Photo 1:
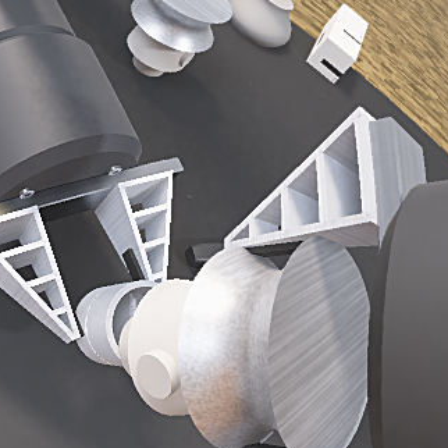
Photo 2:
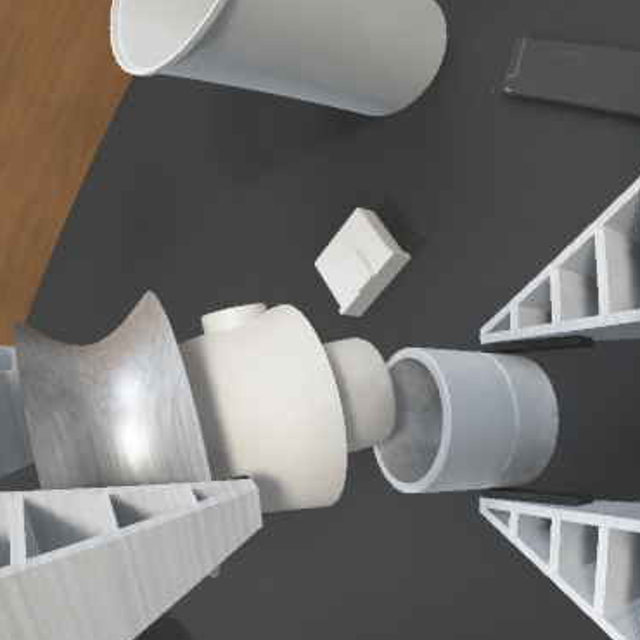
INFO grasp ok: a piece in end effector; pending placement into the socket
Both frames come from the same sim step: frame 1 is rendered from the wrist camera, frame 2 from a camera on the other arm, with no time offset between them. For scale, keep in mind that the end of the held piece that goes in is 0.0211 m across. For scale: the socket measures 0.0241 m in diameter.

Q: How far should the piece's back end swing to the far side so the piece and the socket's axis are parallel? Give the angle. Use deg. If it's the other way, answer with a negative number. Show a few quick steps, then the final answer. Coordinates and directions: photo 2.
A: If it were straight, the piece would be seen about 60° from end-on
It's seen about 65° from end-on
Its back end leans 65 - 60 = 5° to the far side, so its tip points to the near side
So: -5

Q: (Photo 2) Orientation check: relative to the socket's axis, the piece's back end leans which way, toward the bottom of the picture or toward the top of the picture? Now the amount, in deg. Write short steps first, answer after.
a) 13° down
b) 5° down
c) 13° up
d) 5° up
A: Tip at [369, 390]
50 mm back along its center line: [112, 450]
If it were straight, that would be at [107, 384]
The difference has a component of 66.9 px toward the bottom of the picture
At about 5.86 px/mm, that's 66.9 / 5.86 = 11.4 mm
Its back end leans asin(11.4 / 50) = 13° that way, so its tip points toward the top of the picture
So: a

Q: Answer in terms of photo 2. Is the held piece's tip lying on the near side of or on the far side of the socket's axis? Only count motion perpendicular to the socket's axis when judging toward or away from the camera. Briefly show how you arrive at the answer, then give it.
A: Photo 2: tip at [369, 390], socket at [406, 420]
Photo 1: tip at [144, 346], socket at [146, 324]
Let g be the gap along the axis, d the offset away from photo 2's camera, and s the offset downward in photo 2
s ≈ -5.7 mm
In photo 2 it looks 7.1 mm out along the axis: 0.84 g + 0.54 d + 0.01 s = 7.1
In photo 1 it looks 6.5 mm across the axis (down is positive): 0.96 d - 0.29 s = 6.5
Solving: g = 5.3 mm, d = 5.0 mm
So: far side
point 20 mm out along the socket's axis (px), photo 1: [181, 324]
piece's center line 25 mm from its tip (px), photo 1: [207, 348]
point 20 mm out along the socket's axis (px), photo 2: [311, 420]
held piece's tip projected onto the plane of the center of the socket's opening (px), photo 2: [392, 391]
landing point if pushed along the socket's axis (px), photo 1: [136, 346]

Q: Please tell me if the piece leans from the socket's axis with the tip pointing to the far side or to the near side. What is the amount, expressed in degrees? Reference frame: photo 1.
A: near side, 14°

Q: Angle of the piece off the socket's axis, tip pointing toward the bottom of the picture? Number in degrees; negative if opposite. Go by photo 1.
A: 0
